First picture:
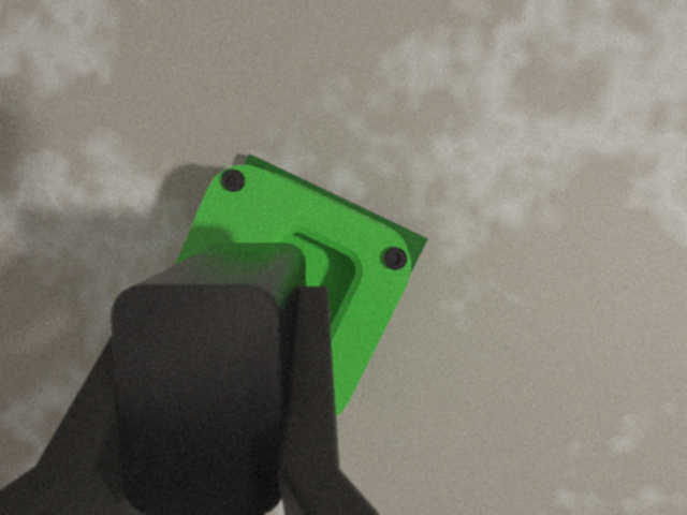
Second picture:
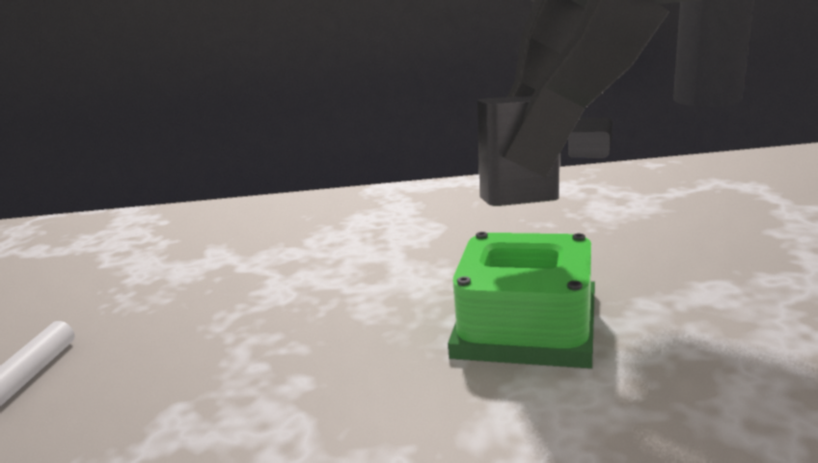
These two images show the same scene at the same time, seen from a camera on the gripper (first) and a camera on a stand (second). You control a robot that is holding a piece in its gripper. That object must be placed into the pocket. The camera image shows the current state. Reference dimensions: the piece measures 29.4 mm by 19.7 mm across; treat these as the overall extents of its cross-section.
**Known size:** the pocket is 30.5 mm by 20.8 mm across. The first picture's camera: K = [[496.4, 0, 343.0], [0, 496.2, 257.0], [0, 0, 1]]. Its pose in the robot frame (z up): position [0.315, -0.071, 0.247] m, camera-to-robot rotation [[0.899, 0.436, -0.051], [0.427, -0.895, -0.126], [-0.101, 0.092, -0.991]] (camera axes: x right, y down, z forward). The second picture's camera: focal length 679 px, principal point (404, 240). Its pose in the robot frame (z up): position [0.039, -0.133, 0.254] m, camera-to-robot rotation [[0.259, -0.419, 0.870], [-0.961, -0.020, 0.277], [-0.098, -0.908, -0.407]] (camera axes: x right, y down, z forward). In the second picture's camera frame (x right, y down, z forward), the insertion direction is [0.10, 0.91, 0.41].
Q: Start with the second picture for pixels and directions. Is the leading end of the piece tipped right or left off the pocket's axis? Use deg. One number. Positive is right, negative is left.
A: -1

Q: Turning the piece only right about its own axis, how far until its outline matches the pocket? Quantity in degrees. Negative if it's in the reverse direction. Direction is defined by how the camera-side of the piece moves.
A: -25

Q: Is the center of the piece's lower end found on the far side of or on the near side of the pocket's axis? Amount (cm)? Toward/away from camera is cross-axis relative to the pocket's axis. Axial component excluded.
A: 0.32 cm to the near side

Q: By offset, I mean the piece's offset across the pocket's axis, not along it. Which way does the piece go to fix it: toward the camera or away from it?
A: Away from the camera, 3.2 mm.

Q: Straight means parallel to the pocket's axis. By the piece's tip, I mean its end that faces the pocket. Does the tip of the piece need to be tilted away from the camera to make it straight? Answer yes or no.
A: yes

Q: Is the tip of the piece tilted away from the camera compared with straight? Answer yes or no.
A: no

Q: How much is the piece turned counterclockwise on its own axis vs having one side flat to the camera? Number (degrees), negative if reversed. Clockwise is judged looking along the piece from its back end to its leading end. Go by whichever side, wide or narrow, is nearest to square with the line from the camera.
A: 19
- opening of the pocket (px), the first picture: (297, 298)
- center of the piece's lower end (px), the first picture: (256, 316)
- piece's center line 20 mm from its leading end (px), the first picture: (235, 350)
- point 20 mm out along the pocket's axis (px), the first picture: (279, 315)
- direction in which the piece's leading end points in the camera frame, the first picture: [0.00, -0.15, 0.99]
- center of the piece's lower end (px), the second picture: (518, 197)
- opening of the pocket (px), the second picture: (521, 254)
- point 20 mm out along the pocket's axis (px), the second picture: (520, 211)
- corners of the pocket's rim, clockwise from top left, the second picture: (489, 243), (559, 245), (556, 266), (482, 264)
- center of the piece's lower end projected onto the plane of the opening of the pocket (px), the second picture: (520, 258)
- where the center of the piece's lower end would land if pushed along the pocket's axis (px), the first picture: (286, 293)
